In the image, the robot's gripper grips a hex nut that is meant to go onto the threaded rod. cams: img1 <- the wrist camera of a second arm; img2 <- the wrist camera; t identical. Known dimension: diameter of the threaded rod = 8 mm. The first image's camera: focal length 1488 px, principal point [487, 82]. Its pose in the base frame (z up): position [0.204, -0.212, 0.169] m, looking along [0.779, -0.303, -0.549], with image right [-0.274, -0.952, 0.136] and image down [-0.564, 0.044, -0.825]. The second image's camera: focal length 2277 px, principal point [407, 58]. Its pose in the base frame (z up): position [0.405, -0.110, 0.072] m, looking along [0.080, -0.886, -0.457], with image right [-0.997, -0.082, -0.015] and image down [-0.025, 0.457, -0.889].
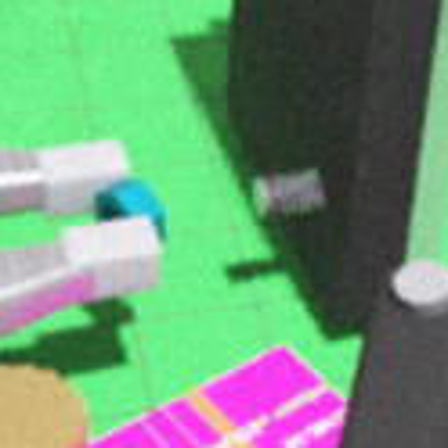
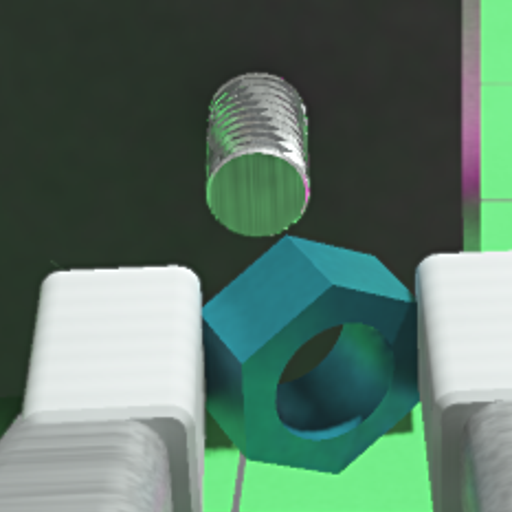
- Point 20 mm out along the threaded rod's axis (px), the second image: [258, 346]
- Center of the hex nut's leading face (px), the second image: [287, 328]
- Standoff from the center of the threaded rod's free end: 23 mm
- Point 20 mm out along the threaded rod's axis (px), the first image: [156, 213]
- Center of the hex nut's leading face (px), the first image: [145, 210]
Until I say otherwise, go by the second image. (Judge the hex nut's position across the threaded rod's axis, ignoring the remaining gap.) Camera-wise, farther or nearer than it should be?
Nearer
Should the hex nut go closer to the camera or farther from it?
Farther
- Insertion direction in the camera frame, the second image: [-0.06, -0.46, 0.89]
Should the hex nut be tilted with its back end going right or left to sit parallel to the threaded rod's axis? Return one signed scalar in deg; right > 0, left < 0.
-26
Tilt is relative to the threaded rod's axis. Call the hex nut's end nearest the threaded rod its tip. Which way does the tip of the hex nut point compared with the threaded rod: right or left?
Left
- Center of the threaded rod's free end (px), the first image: [257, 197]
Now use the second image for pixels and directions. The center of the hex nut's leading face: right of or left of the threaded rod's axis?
Right
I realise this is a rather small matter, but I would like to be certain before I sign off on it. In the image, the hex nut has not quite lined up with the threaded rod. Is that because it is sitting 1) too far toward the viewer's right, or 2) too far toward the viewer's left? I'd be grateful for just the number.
1
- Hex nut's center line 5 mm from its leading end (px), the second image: [322, 367]
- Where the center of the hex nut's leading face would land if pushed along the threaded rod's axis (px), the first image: [261, 191]
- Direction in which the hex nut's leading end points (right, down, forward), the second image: [-0.49, -0.41, 0.77]
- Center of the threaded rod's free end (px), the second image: [257, 194]
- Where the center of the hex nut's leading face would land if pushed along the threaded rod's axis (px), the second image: [283, 157]
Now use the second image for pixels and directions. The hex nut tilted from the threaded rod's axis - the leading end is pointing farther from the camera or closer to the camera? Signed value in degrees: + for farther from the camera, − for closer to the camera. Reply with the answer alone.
0
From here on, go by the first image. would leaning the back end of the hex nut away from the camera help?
yes
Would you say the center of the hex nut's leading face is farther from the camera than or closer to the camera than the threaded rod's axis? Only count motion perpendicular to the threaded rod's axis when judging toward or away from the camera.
Closer
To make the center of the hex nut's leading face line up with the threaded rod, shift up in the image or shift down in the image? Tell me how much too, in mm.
Down, 1 mm
